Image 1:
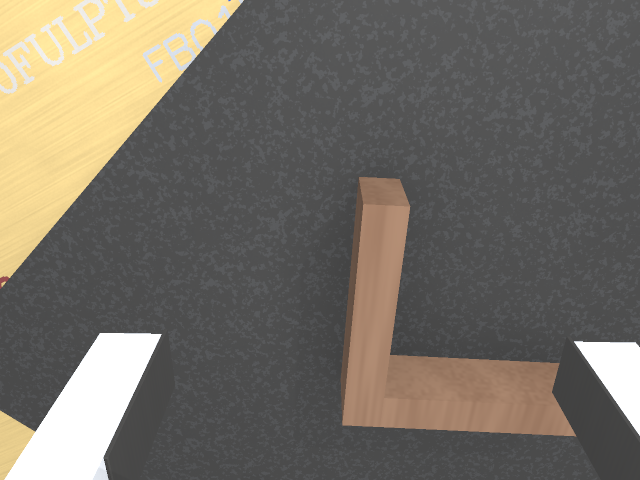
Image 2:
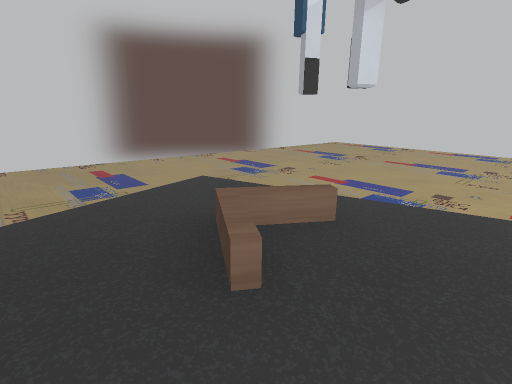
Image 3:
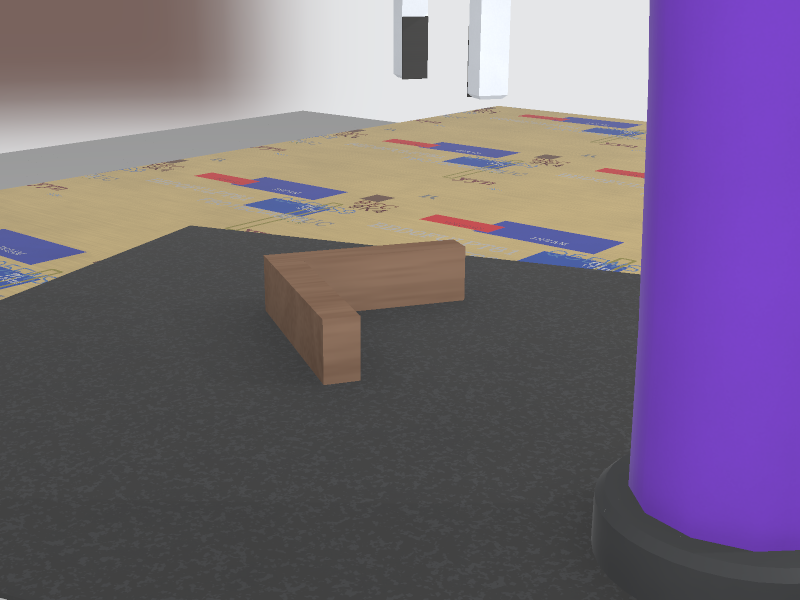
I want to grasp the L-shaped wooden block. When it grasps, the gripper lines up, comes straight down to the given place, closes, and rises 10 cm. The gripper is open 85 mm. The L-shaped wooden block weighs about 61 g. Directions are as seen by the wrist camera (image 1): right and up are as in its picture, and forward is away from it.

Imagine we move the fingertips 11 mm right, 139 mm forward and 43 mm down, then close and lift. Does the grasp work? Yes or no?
No

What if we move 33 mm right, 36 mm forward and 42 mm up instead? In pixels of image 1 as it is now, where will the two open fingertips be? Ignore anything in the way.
(321, 182) and (617, 187)

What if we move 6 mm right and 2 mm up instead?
(197, 348) and (584, 355)
